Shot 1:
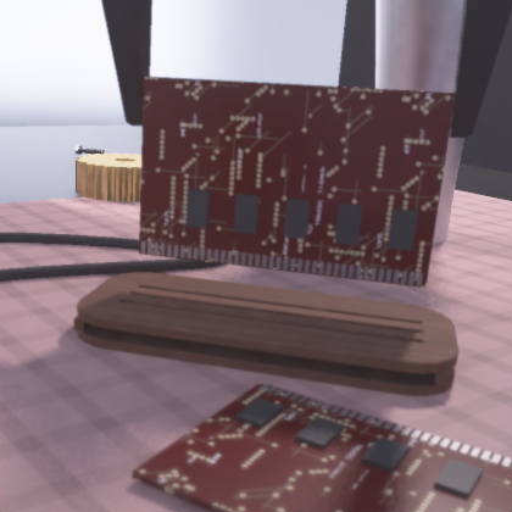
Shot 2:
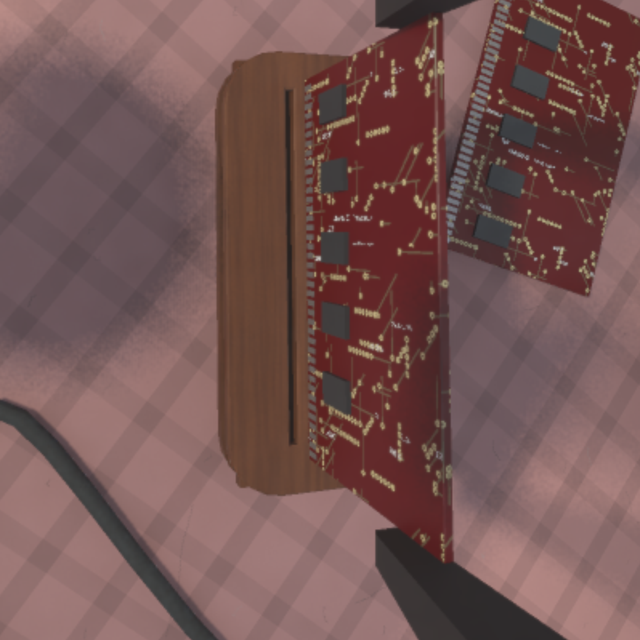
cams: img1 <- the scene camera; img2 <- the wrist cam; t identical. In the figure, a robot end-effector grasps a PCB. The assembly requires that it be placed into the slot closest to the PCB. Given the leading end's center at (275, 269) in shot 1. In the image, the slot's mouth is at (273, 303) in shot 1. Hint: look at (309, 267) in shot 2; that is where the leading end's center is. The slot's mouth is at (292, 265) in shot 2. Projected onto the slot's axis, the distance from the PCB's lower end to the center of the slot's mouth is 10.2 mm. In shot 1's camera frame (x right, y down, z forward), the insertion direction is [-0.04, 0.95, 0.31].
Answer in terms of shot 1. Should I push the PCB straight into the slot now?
Yes. It's lined up and straight, so slide it straight in.
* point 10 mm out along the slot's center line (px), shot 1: (275, 269)
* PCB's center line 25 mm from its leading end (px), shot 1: (283, 181)
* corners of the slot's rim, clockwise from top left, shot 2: (285, 95), (293, 95), (298, 438), (290, 439)
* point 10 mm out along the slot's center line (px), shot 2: (309, 267)
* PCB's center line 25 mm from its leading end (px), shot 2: (363, 274)
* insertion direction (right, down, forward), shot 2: [-0.29, 0.03, 0.96]
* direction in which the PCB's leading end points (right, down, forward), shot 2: [-0.29, 0.03, 0.96]
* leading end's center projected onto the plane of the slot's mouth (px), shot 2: (292, 265)
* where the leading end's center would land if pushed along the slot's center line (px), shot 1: (272, 303)
